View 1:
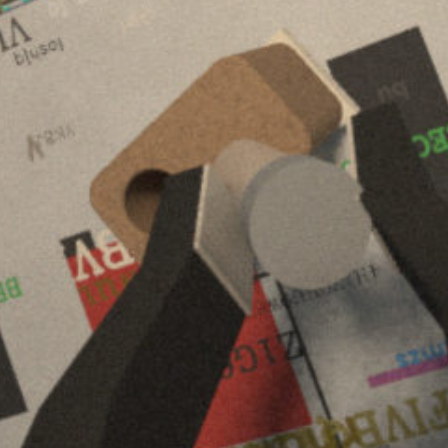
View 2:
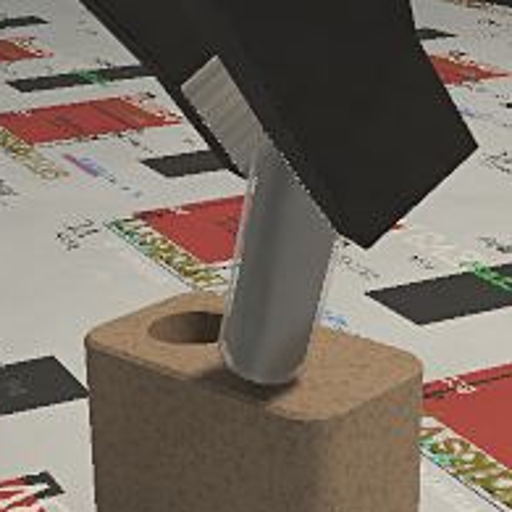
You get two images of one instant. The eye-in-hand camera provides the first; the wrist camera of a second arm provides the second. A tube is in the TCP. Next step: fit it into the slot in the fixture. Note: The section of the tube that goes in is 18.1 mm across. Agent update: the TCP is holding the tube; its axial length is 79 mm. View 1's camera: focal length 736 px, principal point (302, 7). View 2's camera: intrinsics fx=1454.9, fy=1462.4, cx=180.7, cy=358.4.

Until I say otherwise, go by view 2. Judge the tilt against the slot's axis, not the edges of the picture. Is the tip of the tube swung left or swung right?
It's swung left.
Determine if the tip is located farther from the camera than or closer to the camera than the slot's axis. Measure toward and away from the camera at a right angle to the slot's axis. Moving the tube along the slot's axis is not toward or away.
closer
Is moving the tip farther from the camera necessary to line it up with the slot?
yes
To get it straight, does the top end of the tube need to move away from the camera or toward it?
Away
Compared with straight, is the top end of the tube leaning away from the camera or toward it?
Toward
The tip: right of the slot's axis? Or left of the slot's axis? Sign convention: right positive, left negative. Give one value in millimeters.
14
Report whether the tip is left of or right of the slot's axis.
right
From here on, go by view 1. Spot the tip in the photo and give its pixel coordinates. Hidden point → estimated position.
(245, 172)
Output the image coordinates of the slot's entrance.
(154, 203)
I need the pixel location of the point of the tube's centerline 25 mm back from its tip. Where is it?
(259, 183)
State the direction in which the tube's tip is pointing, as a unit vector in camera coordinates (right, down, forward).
[-0.22, 0.10, 0.97]
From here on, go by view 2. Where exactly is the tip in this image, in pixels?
(264, 351)
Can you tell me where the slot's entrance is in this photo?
(193, 325)
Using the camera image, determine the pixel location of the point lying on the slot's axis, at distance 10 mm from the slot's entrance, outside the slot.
(192, 280)
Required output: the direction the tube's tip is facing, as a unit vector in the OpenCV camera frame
[-0.11, 0.67, 0.73]
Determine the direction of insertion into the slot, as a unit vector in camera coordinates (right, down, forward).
[0.04, 0.92, 0.39]
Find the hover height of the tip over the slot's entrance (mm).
6
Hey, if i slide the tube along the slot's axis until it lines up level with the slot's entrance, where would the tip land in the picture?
(264, 378)
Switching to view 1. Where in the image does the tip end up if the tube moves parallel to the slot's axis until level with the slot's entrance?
(250, 167)
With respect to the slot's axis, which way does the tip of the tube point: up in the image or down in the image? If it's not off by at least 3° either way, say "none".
down
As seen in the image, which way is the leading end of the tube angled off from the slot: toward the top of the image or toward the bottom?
bottom
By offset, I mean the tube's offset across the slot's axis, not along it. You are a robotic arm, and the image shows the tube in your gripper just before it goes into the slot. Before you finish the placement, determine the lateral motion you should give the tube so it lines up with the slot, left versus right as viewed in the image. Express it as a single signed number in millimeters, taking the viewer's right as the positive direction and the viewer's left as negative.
-30 mm
